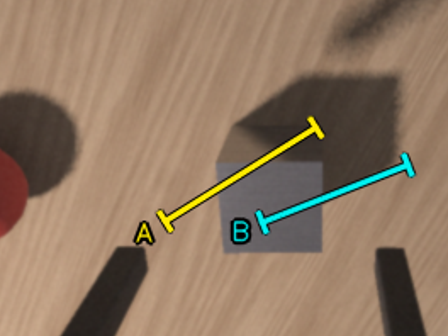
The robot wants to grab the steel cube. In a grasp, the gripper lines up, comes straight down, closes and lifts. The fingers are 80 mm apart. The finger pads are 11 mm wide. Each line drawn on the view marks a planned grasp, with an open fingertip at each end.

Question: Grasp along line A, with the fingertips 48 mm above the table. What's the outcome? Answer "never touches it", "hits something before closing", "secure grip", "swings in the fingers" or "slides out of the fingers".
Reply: never touches it
